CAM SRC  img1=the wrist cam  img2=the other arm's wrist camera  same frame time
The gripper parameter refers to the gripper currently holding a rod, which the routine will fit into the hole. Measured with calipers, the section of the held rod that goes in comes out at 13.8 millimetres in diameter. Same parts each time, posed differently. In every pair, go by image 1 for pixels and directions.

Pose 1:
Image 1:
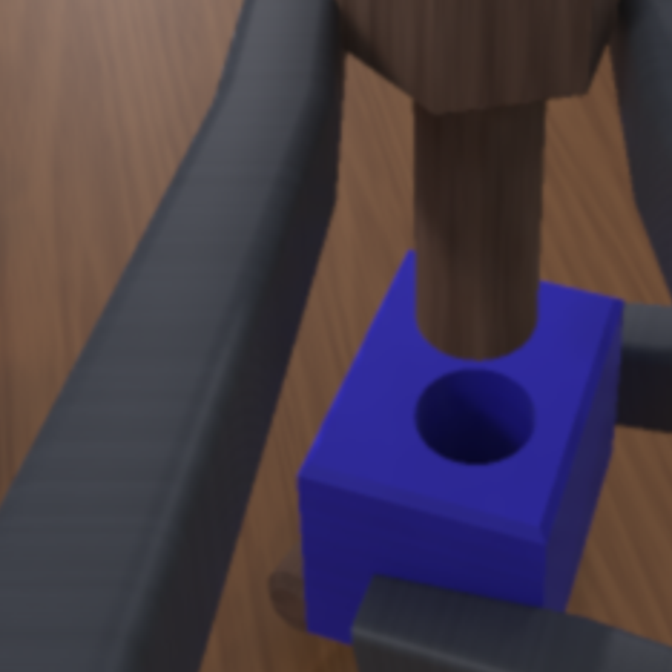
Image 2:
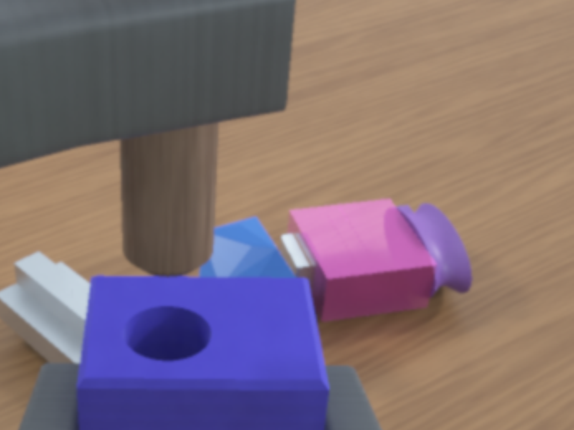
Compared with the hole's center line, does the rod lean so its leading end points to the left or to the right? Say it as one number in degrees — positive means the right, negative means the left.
0

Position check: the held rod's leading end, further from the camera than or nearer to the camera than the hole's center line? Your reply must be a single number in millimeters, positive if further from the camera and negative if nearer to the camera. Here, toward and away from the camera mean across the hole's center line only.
0.0

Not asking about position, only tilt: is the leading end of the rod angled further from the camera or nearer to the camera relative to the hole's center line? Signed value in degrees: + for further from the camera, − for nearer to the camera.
0

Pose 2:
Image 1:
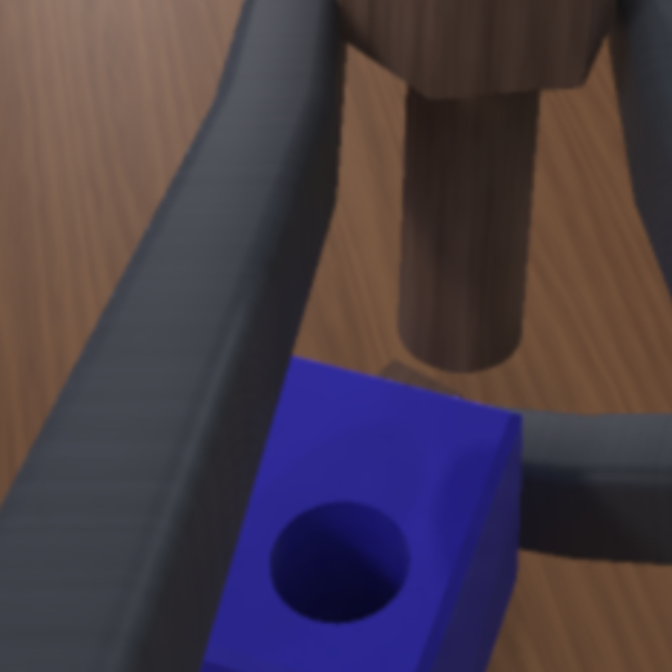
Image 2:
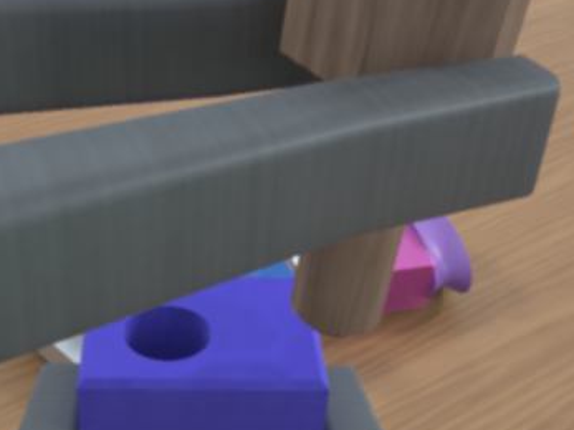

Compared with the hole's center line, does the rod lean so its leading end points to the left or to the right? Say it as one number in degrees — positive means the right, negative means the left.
-2

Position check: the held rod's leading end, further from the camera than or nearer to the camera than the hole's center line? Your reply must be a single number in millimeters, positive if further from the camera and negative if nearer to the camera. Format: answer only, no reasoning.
22.1

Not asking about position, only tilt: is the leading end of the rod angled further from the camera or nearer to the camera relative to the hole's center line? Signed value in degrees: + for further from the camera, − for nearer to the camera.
-4

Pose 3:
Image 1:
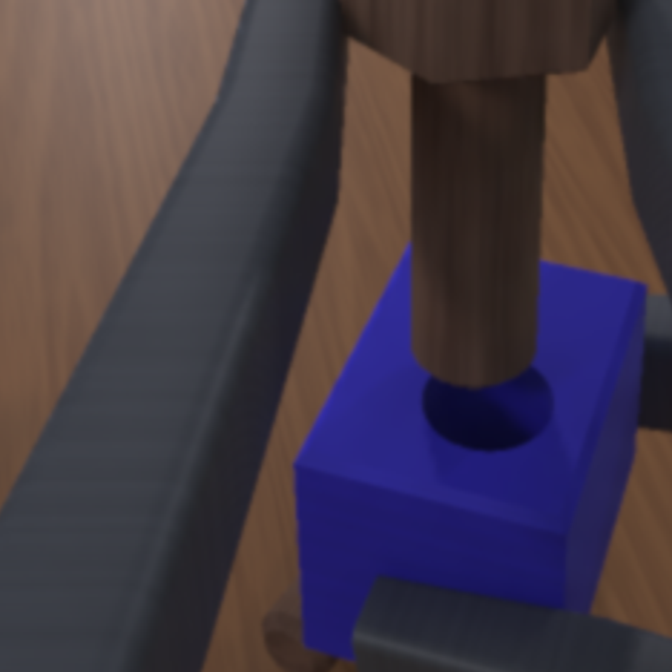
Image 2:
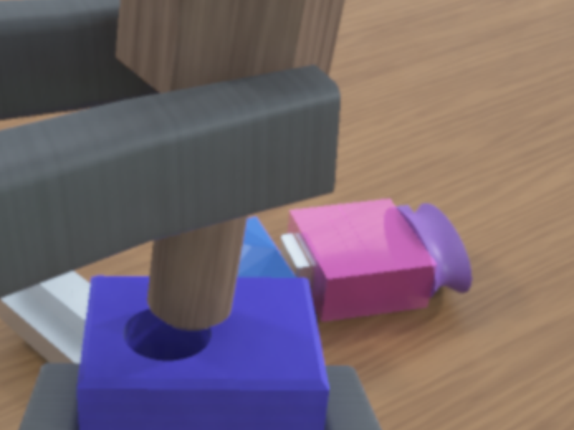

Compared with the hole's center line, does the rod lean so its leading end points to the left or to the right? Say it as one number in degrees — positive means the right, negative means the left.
0

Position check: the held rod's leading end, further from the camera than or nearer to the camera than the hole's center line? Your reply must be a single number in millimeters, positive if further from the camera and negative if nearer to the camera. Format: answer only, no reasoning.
3.9

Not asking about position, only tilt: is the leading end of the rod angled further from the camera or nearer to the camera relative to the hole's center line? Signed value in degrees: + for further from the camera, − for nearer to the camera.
-6

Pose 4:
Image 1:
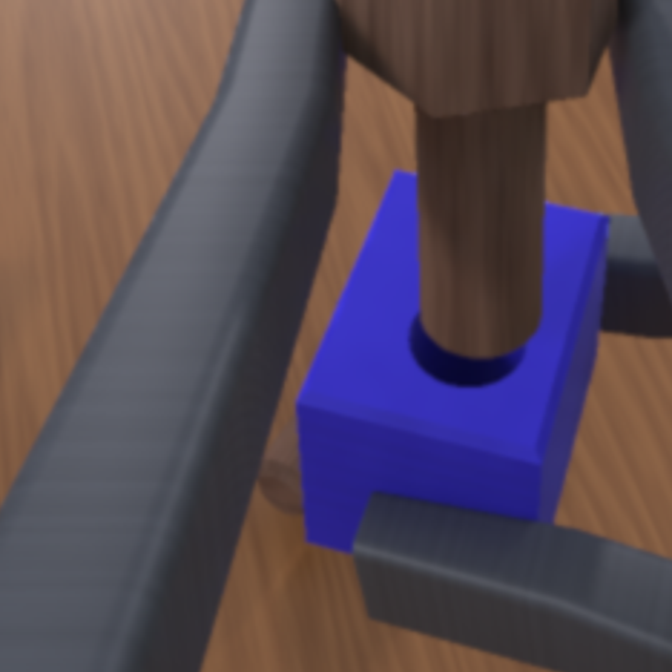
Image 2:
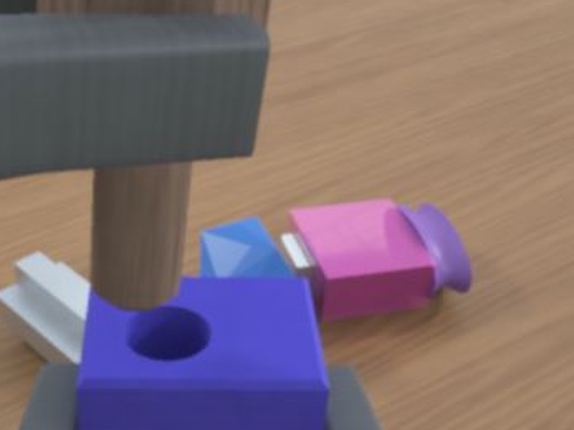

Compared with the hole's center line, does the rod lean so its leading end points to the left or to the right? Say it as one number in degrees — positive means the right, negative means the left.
1

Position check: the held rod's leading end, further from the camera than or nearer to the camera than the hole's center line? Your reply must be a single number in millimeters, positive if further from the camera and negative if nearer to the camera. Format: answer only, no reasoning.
-5.6

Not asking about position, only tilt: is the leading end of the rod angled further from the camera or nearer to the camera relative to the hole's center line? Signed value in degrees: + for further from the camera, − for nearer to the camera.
-4
